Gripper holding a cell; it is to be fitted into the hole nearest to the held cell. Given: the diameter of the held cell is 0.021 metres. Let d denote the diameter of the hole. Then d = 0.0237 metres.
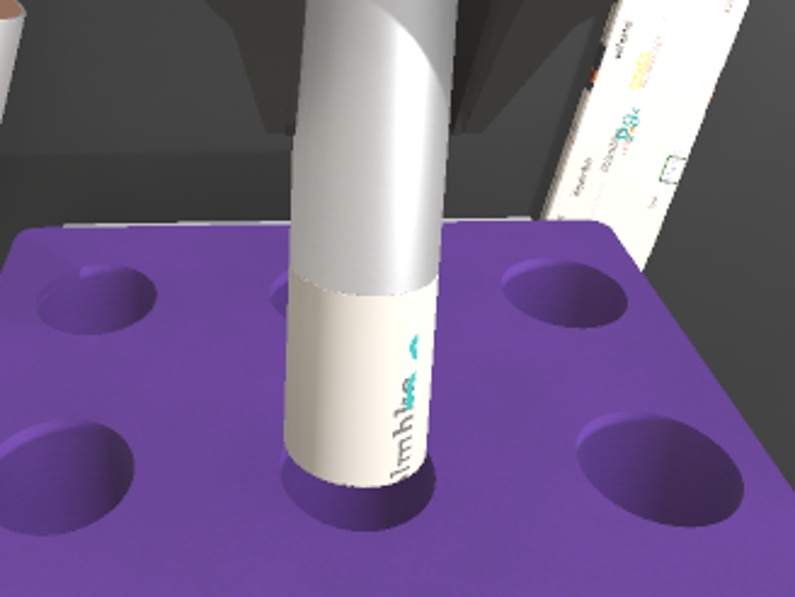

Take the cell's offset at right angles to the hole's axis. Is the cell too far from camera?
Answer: No

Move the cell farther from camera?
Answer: Yes

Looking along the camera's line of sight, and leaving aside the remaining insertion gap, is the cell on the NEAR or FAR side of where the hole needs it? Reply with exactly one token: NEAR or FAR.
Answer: NEAR

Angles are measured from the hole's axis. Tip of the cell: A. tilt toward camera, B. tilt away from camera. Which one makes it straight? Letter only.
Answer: B

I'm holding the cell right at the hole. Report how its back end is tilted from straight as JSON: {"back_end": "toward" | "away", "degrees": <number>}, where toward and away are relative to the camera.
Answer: {"back_end": "away", "degrees": 7}

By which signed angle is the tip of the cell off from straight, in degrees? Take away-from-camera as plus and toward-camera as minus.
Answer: -7°
